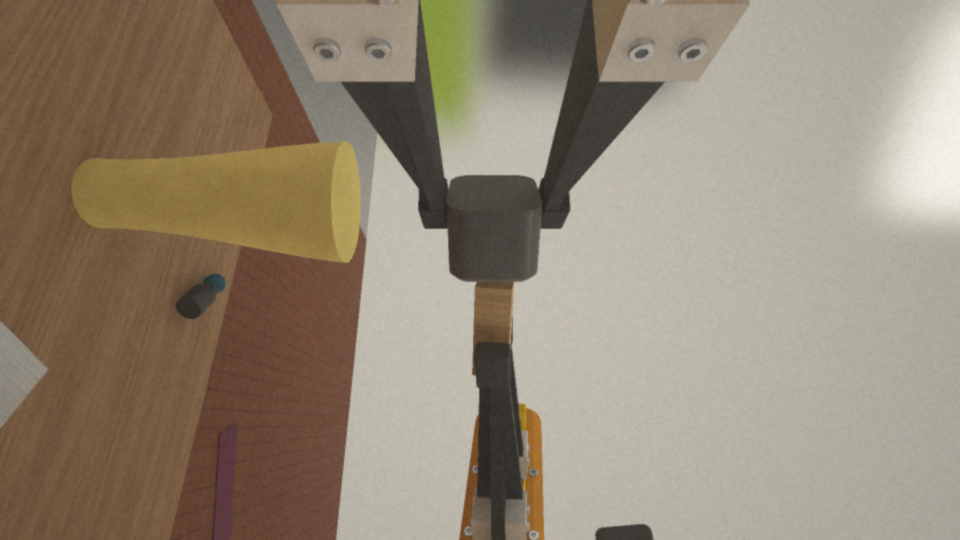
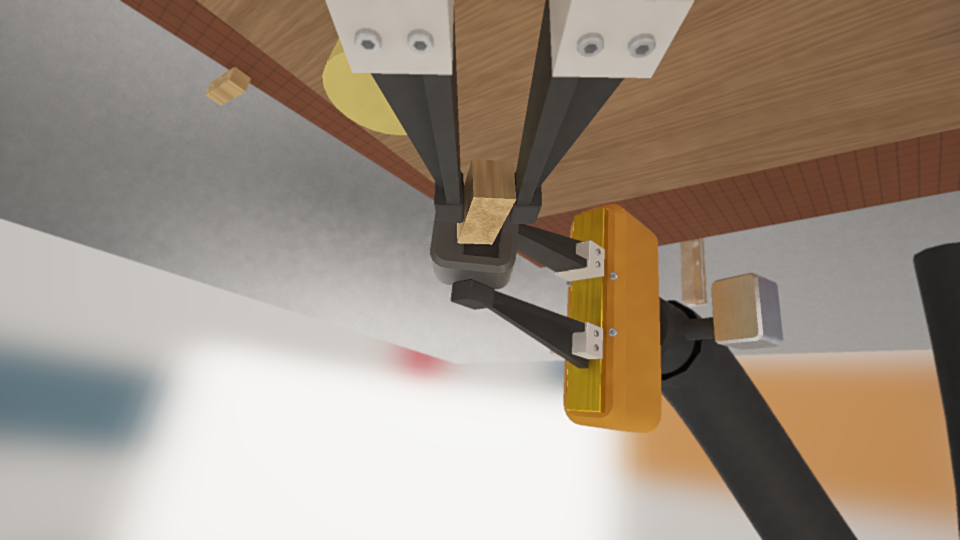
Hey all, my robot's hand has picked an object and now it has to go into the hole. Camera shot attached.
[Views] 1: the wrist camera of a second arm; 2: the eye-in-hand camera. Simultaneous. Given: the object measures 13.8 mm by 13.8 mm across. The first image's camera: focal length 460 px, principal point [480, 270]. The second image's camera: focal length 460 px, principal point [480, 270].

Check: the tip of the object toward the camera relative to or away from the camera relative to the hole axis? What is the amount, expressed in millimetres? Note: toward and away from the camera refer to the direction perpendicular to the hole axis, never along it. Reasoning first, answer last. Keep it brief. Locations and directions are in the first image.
The first image: leading end at [495, 281], hole at [497, 264]
The second image: leading end at [474, 227], hole at [482, 238]
Let g be the gap along the axis, d the offset away from the first image's camera, and s the offset to the right in the first image
s ≈ -0.5 mm
In the first image it looks 6.3 mm out along the axis: 0.88 g - 0.48 d = 6.3
In the second image it looks -3.6 mm across the axis (right is positive): -1.0 d + 0.01 s = -3.6
Solving: g = 9.1 mm, d = 3.6 mm
So: Away, 3.6 mm
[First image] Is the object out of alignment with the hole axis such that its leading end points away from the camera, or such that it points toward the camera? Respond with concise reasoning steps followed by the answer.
Leading end at [495, 281]
20 mm back along its center line: [493, 328]
If it were straight, that would be at [494, 324]
The difference has a component of 4.6 px toward the camera
At about 1.5 px/mm, that's 4.6 / 1.5 = 3.1 mm
Its tail end leans asin(3.1 / 20) = 9° that way, so its leading end points away from the camera
So: Away
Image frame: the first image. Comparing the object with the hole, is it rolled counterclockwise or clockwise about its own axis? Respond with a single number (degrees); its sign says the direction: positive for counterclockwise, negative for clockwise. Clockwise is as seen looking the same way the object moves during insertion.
8
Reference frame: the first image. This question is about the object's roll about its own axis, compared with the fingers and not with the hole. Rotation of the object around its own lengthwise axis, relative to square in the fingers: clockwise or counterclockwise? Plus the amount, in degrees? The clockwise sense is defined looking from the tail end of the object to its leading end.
Counterclockwise, 3°
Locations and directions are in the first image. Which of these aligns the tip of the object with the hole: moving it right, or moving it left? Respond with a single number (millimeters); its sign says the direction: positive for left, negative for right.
-0.5
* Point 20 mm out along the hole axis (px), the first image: [496, 310]
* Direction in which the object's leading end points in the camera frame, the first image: [0.03, -0.94, -0.35]
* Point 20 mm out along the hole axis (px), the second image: [484, 217]
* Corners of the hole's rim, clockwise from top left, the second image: [467, 220], [501, 224], [498, 256], [463, 252]
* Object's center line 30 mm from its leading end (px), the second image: [489, 190]
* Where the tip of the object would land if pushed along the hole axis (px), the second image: [473, 236]
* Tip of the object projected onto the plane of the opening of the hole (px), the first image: [495, 260]
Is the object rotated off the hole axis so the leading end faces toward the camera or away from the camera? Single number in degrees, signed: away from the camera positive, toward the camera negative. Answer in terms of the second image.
-1
